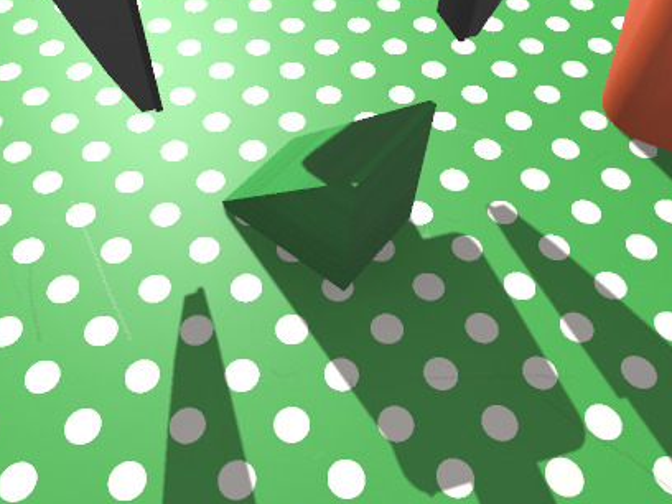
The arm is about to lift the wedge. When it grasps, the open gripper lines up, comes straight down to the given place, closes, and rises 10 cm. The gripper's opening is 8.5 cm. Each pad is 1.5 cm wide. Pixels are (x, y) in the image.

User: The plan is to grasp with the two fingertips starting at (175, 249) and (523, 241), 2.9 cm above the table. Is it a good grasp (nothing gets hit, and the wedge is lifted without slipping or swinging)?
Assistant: No
